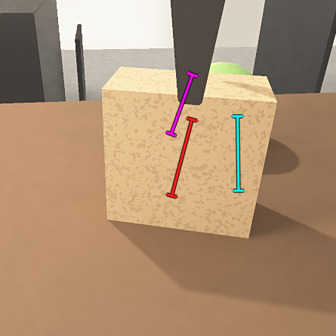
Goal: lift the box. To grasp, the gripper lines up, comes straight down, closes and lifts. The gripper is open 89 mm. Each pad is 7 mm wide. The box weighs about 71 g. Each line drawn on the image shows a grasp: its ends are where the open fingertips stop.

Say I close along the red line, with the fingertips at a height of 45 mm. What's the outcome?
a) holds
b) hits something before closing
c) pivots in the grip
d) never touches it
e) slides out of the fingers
a
